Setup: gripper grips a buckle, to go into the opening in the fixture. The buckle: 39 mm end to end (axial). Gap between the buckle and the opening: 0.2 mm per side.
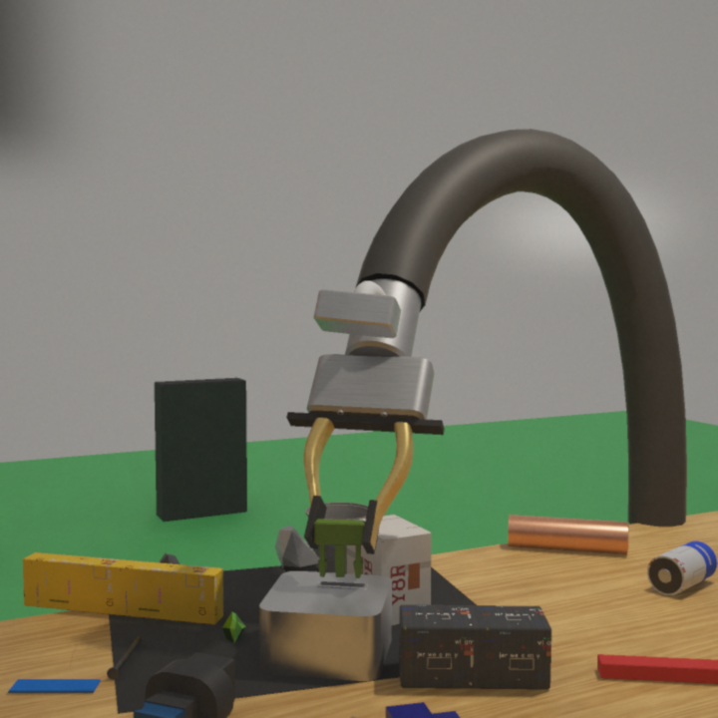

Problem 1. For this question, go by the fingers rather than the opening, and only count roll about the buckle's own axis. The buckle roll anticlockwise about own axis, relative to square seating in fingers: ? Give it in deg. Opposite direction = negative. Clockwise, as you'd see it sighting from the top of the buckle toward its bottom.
9
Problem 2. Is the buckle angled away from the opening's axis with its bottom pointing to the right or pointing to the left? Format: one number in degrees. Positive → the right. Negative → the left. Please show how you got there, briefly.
Bottom at [340, 575]
30 mm back along its center line: [340, 534]
If it were straight, that would be at [340, 534]
The difference has a component of 0.5 px to the left
At about 1.43 px/mm, that's 0.5 / 1.43 = 0.3 mm
Its top leans asin(0.3 / 30) = 1° that way, so its bottom points to the right
=> 1
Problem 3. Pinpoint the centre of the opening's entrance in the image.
[342, 584]
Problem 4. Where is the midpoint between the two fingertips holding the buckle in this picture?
[339, 545]
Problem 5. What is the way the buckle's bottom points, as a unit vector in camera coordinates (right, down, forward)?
[0.01, 1.00, 0.09]
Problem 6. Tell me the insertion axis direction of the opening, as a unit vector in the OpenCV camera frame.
[0.00, 1.00, 0.10]
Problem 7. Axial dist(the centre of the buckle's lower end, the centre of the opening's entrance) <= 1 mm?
No
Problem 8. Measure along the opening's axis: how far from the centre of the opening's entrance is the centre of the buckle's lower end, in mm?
7.2 mm
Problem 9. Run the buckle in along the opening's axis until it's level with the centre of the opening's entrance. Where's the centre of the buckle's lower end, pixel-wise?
[340, 586]
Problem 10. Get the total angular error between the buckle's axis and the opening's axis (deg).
1 degree
